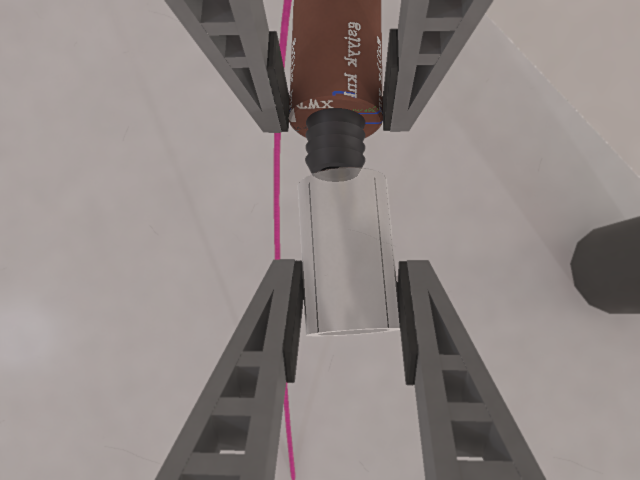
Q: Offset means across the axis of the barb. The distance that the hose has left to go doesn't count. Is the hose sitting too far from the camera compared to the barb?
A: No
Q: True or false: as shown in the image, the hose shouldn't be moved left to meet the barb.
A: False
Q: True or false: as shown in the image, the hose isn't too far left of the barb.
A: True
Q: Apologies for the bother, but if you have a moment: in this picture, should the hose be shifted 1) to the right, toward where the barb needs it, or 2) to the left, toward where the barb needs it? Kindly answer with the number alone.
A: 2
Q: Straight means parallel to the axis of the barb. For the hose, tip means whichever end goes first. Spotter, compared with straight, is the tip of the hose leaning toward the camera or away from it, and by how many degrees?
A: Toward the camera, 3°
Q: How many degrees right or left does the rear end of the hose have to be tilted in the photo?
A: 5° left.
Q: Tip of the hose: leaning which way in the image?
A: Left
